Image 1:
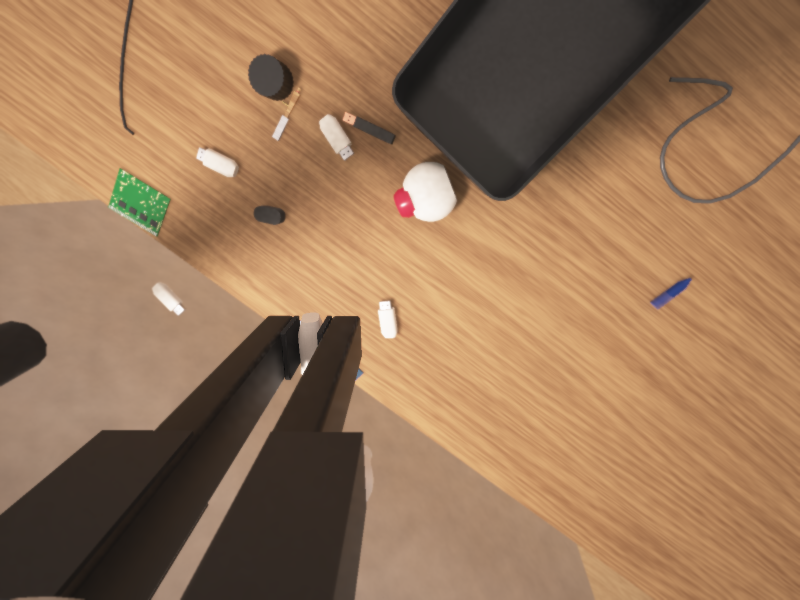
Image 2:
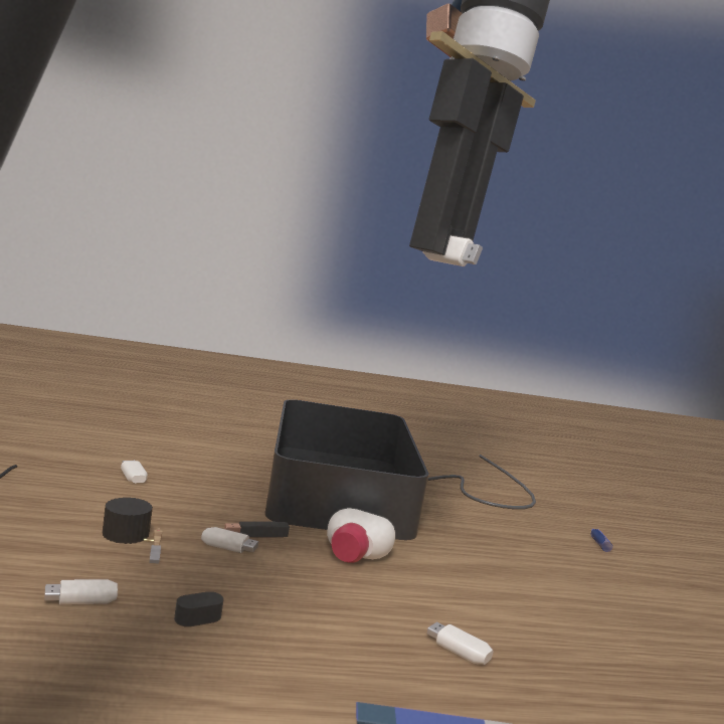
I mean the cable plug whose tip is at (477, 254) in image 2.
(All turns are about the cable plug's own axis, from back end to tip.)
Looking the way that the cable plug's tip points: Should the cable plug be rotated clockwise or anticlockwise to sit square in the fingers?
Clockwise
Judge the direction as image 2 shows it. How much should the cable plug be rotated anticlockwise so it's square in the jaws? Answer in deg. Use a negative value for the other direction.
11
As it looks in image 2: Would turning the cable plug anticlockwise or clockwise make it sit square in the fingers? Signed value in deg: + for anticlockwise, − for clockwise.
11
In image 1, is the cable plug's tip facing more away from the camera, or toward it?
Away
